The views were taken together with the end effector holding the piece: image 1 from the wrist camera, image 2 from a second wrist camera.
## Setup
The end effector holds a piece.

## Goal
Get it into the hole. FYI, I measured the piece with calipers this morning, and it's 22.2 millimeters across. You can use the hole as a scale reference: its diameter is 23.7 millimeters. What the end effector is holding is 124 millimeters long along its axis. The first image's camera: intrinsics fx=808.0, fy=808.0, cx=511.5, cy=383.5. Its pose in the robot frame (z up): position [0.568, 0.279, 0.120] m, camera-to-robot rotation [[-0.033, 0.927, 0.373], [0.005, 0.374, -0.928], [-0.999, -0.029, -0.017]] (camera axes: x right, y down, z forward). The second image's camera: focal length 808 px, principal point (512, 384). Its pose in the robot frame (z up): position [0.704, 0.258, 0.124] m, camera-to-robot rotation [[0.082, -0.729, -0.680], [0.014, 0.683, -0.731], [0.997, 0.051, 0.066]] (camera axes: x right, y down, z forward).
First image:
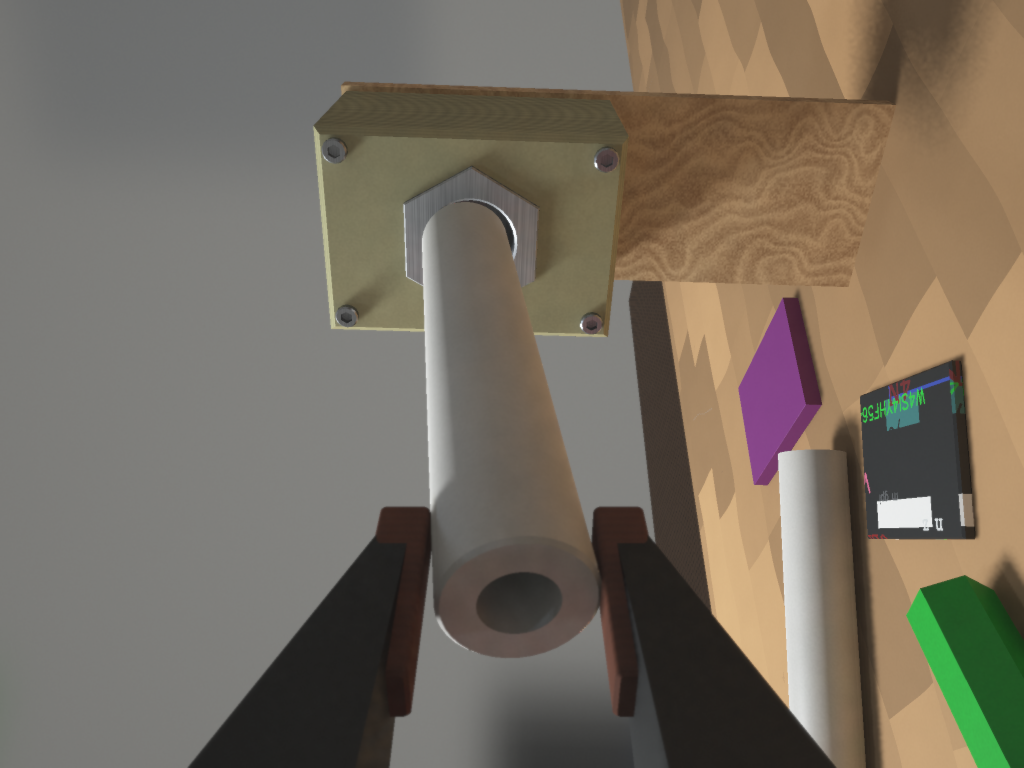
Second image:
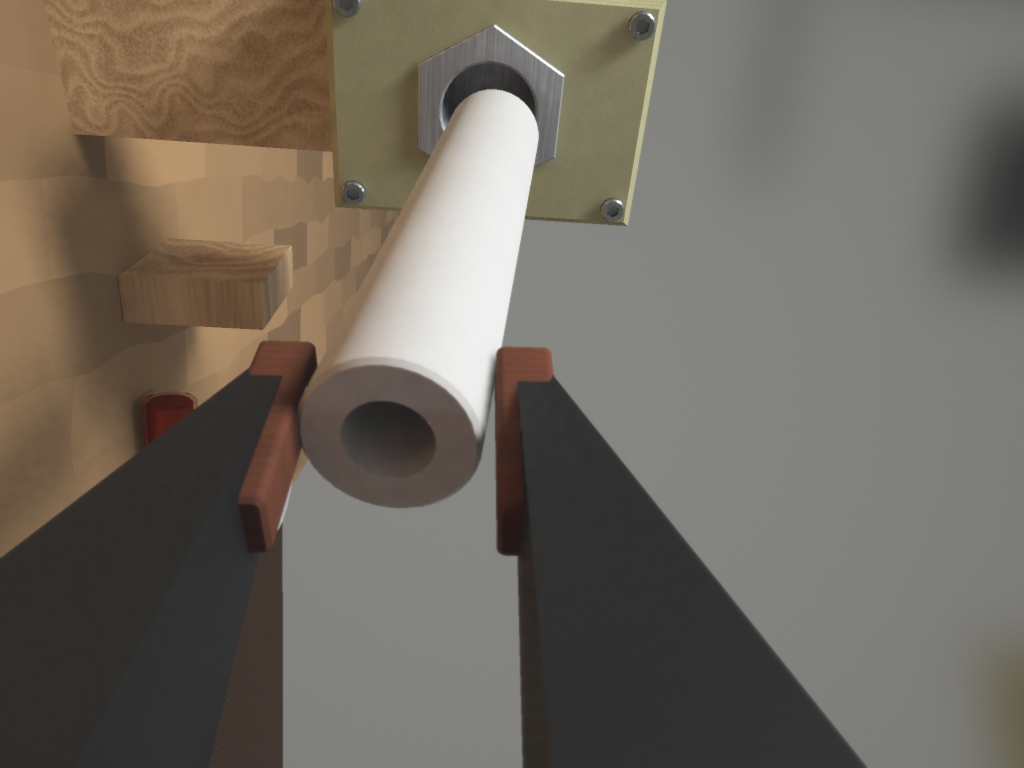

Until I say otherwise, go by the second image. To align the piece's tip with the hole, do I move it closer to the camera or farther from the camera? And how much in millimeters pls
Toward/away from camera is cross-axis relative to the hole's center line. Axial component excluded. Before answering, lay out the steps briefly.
The second image: tip at (493, 136), hole at (489, 113)
The first image: tip at (464, 243), hole at (471, 243)
Let g be the gap along the axis, d the offset away from the second image's camera, and s the offset to the right in the second image
s ≈ 1.0 mm
In the second image it looks 5.4 mm out along the axis: 0.28 g + 0.96 d - 0.01 s = 5.4
In the first image it looks 0.1 mm out along the axis: 0.35 g - 0.92 d + 0.18 s = 0.1
Solving: g = 8.3 mm, d = 3.2 mm
So: 3.2 mm closer
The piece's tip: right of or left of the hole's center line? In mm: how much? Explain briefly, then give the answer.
Tip at (493, 136), hole at (489, 113)
Gap along the axis ≈ 8.2 mm
Pushed straight in, it lands at (493, 125)
Its miss has a component of 4.1 px right
Scale that way ≈ 3.96 px/mm
Offset = 4.1 / 3.96 = 1.0 mm
So: 1.0 mm right
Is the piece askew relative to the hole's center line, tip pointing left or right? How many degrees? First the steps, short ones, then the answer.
Tip at (493, 136)
50 mm back along its center line: (467, 210)
If it were straight, that would be at (495, 218)
The difference has a component of 27.0 px left
At about 5.15 px/mm, that's 27.0 / 5.15 = 5.2 mm
Its rear end leans asin(5.2 / 50) = 6° that way, so its tip points right
So: 6 degrees right
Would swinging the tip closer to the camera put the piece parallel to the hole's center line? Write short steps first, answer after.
If it were straight, the piece would be seen about 18° from end-on
It's seen about 17° from end-on
Its rear end leans 18 - 17 = 1° closer to the camera, so its tip points farther from the camera
So: yes
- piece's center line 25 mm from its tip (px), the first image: (470, 283)
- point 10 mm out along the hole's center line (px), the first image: (469, 257)
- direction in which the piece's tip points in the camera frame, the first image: [-0.11, -0.52, 0.85]
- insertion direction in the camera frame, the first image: [0.00, -0.50, 0.87]
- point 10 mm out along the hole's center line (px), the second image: (489, 125)
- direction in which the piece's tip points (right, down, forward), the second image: [0.08, -0.54, 0.84]
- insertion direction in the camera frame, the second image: [-0.03, -0.57, 0.82]
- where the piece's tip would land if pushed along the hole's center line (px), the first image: (466, 232)
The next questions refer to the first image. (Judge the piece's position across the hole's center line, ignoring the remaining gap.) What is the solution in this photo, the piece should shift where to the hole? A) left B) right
B
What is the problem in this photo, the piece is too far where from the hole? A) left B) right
A
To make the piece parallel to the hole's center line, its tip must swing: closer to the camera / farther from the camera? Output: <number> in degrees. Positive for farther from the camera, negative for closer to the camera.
1
